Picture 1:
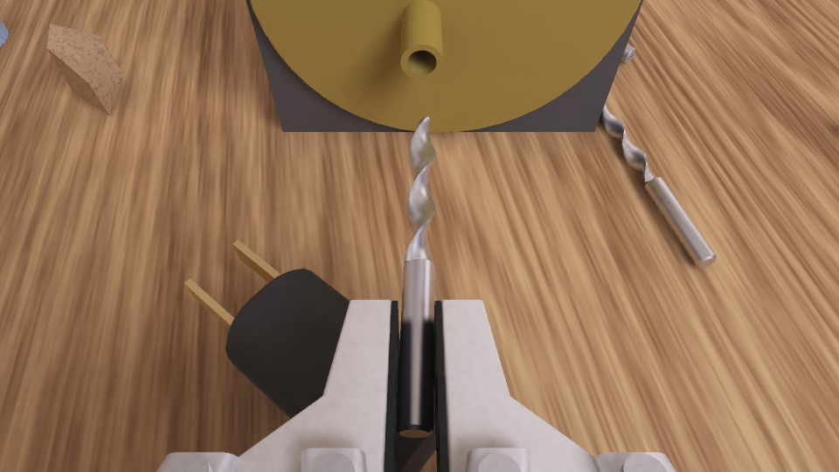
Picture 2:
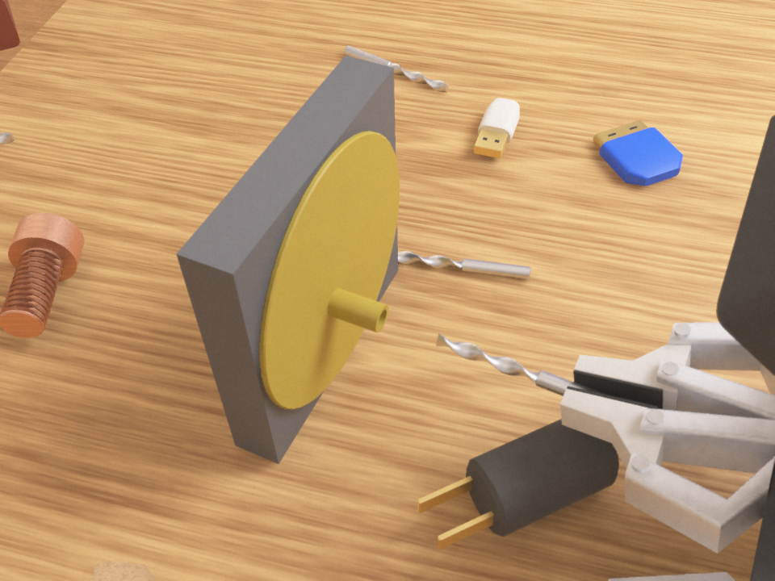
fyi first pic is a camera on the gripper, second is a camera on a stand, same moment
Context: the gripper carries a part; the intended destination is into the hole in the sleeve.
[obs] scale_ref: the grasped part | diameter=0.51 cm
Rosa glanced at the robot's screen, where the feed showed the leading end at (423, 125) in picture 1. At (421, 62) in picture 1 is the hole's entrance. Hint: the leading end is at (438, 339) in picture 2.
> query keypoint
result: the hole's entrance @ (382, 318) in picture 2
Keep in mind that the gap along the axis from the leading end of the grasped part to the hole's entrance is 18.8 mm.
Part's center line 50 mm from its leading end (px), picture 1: (416, 371)
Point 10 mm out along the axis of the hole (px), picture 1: (422, 93)
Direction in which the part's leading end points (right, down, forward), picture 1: [0.03, -0.81, 0.58]
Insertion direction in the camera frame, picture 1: [0.00, -0.81, 0.59]
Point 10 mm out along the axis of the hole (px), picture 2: (411, 329)
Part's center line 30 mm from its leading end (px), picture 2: (530, 374)
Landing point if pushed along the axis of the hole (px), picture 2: (382, 319)
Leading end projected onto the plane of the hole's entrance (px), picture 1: (422, 65)
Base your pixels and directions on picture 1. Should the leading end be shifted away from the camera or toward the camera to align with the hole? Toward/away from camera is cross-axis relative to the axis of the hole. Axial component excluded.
Toward
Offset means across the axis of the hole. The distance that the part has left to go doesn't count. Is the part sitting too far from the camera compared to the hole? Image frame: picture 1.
Yes
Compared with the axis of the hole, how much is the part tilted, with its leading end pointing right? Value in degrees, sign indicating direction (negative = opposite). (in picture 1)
+2
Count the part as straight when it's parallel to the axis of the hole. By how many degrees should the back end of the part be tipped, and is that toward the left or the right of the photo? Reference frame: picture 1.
2°, toward the right.
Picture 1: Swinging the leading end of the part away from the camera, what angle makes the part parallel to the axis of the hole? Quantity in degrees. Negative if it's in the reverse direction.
0
